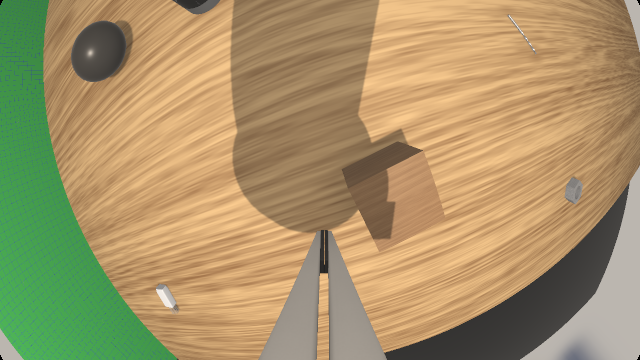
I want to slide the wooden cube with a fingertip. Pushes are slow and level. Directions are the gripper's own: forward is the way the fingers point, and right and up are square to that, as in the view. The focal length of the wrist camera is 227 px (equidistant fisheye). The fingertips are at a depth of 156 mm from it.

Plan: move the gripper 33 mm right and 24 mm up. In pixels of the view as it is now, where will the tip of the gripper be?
(373, 204)

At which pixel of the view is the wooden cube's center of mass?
(390, 192)

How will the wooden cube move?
It slides, and turns clockwise by about 10° (seen from above).
